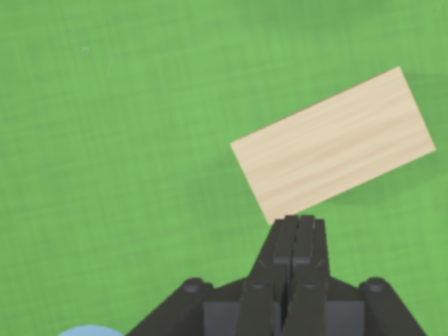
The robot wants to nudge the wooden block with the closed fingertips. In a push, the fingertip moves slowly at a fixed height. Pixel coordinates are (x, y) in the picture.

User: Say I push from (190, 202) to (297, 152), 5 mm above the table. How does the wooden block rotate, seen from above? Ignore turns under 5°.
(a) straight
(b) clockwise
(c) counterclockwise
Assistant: a
